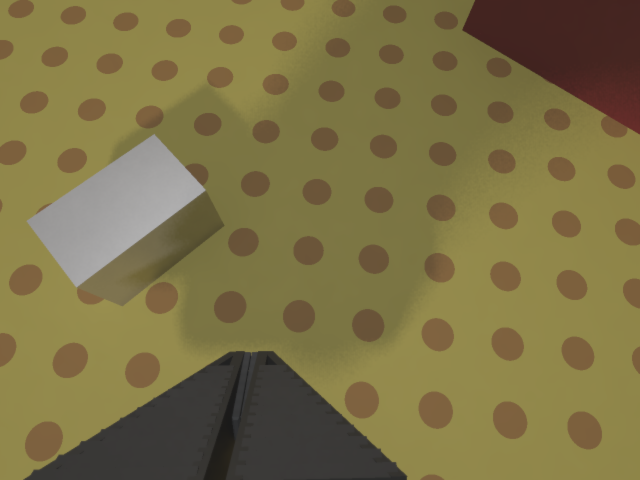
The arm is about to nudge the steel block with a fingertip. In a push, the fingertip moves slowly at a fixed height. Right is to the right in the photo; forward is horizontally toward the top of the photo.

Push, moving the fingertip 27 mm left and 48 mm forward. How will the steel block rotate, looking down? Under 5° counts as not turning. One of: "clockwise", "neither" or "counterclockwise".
counterclockwise
